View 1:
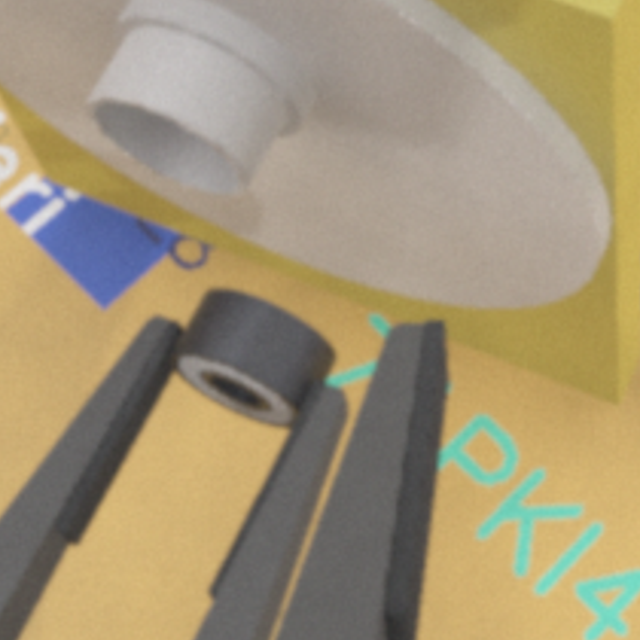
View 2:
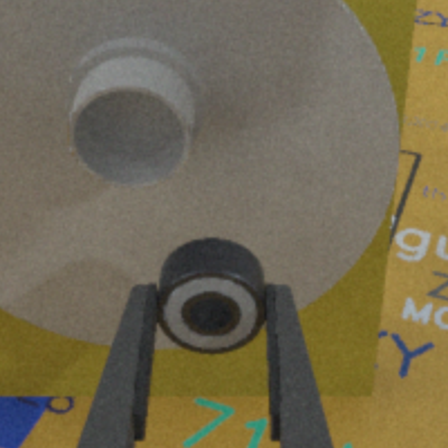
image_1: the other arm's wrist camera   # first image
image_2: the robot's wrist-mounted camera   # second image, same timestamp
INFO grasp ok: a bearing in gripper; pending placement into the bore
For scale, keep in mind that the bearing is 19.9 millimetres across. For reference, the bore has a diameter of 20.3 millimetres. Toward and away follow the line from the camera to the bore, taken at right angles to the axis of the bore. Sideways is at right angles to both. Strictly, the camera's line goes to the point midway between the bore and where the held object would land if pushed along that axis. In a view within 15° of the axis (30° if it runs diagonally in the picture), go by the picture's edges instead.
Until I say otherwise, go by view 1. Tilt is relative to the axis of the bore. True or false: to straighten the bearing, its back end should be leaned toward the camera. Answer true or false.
false
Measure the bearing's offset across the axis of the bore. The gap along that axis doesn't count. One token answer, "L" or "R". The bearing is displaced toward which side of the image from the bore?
R
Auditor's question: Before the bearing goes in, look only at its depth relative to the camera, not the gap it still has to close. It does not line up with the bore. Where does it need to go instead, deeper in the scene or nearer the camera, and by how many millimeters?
Nearer the camera, 19.1 mm
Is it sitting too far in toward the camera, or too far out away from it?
Too far out away from it
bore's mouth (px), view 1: [166, 148]
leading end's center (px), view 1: [270, 328]
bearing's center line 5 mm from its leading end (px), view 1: [252, 360]
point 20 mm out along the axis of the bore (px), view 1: [84, 285]
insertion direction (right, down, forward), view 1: [0.37, -0.78, 0.50]
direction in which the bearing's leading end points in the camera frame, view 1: [0.37, -0.76, 0.53]
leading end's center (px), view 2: [212, 280]
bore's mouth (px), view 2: [129, 138]
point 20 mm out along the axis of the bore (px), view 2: [116, 204]
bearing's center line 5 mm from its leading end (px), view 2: [211, 297]
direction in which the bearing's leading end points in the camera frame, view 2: [0.00, -0.48, 0.88]
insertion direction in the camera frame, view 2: [0.00, -0.51, 0.86]
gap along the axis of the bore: 8.9 mm
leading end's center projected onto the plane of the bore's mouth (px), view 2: [213, 249]
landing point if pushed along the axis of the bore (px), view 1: [301, 270]
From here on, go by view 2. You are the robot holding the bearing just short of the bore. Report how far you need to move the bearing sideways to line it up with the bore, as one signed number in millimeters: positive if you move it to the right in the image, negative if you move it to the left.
-18.0 mm
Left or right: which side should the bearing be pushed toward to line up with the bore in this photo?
left
